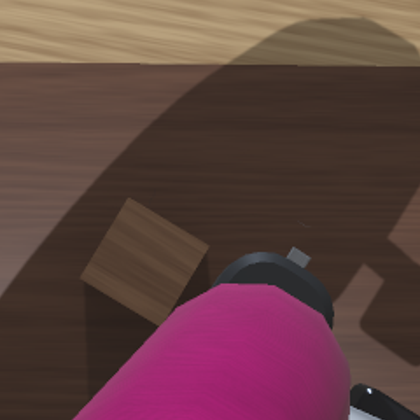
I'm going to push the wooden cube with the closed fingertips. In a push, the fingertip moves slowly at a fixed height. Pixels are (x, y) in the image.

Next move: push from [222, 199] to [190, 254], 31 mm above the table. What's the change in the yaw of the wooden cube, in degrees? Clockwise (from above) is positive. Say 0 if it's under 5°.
15
